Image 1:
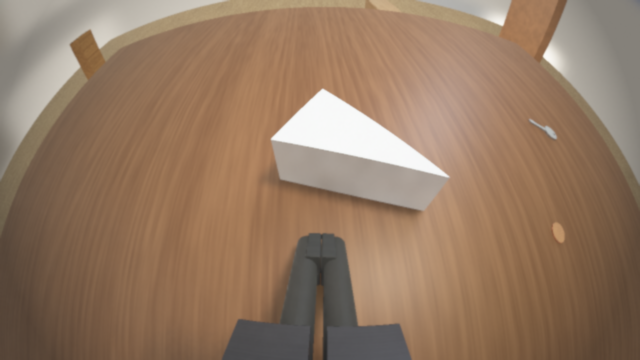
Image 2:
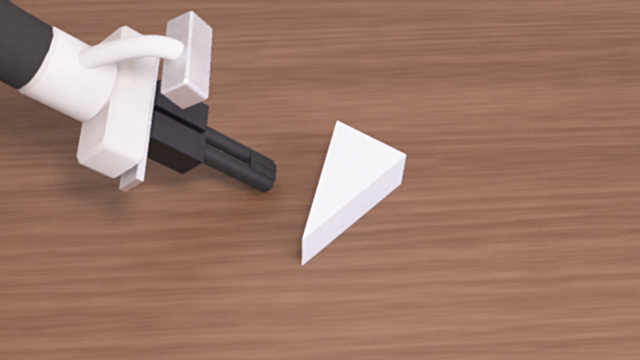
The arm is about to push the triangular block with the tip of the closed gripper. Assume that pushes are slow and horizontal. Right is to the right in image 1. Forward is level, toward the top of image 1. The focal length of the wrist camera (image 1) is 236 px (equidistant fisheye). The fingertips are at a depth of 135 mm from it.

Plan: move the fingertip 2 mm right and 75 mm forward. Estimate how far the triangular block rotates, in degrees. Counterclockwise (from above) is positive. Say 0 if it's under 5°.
-25

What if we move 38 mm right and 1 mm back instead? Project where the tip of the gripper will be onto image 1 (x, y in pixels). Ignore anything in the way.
(383, 246)
